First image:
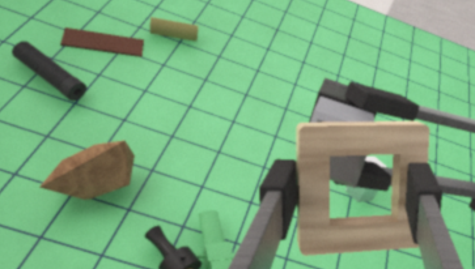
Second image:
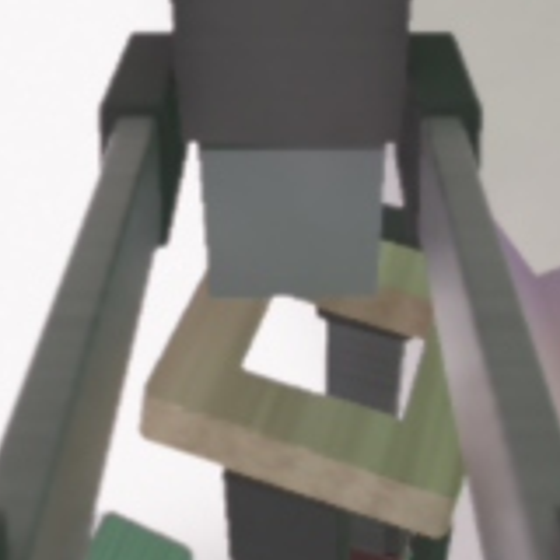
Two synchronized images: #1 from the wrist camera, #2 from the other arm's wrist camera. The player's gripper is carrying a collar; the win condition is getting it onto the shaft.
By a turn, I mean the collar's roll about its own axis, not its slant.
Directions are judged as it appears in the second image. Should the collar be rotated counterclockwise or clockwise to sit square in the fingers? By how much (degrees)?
1 degree counterclockwise

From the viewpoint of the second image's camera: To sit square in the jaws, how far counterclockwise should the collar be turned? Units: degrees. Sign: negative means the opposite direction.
1

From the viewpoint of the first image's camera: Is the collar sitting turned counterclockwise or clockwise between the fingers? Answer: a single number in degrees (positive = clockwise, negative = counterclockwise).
-1
